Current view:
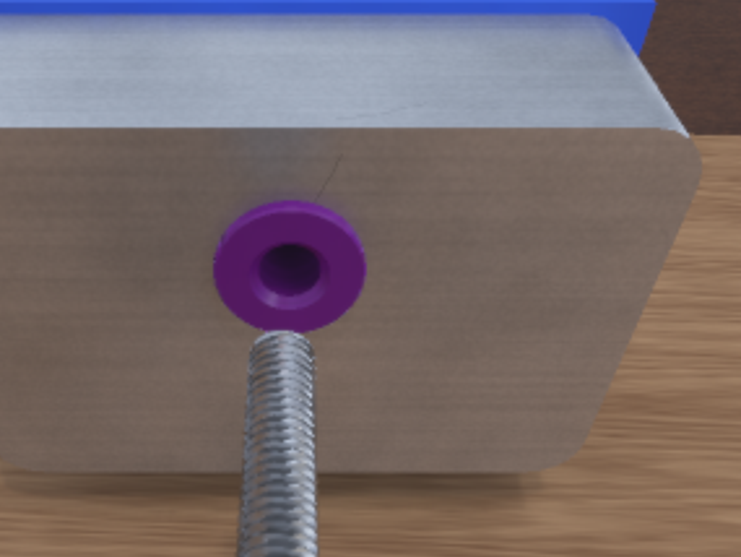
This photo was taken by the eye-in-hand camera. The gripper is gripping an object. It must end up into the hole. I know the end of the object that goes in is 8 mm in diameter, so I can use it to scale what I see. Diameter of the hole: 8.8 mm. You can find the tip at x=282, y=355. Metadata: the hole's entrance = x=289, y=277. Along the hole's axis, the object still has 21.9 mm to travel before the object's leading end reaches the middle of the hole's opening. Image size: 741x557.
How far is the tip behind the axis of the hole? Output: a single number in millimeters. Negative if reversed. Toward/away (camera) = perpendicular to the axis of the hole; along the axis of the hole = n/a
-5.1
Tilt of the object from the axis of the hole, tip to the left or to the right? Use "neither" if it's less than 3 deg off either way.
neither
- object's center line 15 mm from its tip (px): x=280, y=447
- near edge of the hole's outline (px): x=289, y=250
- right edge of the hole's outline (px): x=321, y=276
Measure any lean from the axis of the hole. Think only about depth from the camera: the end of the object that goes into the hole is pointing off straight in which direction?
Away from the camera
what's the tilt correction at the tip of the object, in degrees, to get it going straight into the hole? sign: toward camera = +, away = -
+2°
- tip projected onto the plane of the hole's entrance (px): x=280, y=245
